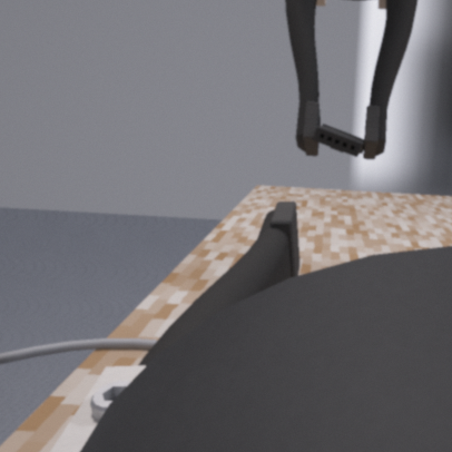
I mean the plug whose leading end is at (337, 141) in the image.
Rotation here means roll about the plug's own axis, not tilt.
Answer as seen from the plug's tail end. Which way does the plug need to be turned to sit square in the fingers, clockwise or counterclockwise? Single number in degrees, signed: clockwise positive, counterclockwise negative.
17

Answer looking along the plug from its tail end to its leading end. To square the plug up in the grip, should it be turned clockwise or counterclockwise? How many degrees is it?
clockwise, 17°

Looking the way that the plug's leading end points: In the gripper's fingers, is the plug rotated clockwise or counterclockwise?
counterclockwise
